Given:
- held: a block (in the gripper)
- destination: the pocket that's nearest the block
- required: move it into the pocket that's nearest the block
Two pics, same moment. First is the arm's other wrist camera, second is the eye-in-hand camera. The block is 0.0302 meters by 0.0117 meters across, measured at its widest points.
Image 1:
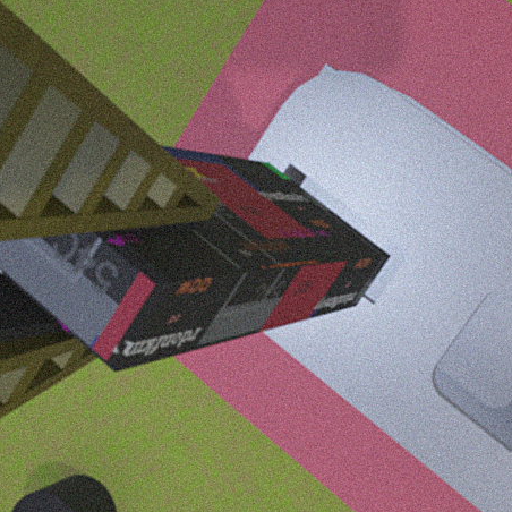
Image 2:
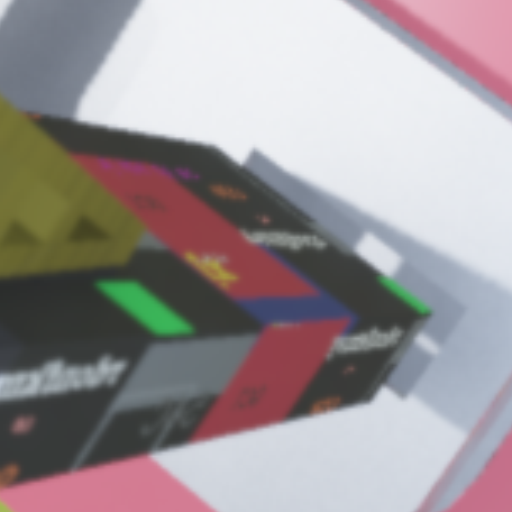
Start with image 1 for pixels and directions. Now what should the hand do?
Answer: It's lined up and straight, so push it straight in.
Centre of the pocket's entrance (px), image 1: (331, 232)
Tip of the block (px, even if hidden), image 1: (314, 233)
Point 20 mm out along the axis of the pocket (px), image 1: (288, 234)
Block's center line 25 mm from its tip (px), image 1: (252, 235)
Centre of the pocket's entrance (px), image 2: (327, 271)
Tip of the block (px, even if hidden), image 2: (296, 271)
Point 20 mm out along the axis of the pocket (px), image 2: (248, 271)
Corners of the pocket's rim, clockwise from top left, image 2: (253, 145), (468, 308), (403, 401), (194, 237)
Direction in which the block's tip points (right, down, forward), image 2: [0.26, -0.02, 0.96]
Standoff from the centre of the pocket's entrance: 8.5 mm
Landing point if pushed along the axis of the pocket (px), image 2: (327, 271)
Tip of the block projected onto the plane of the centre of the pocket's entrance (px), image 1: (331, 232)
